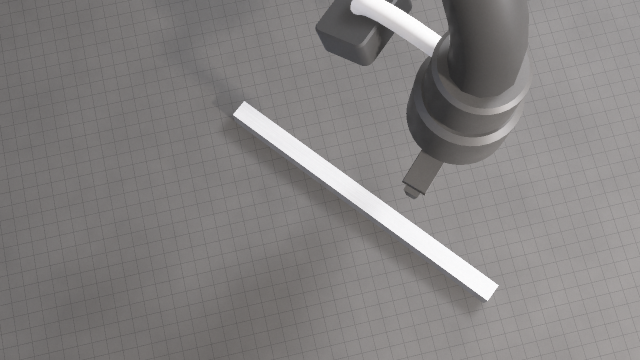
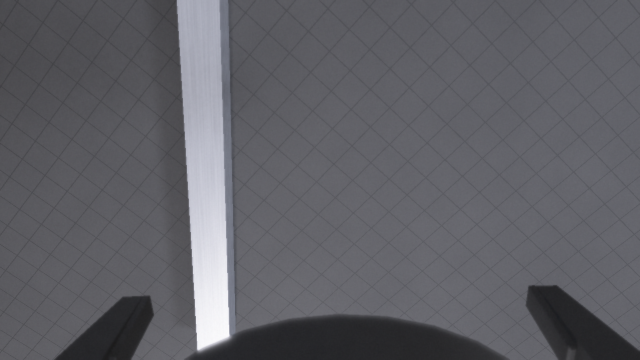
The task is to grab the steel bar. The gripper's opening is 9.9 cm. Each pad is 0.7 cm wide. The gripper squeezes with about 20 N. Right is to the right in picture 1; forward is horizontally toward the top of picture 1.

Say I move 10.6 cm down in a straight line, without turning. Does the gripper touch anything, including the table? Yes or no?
Yes
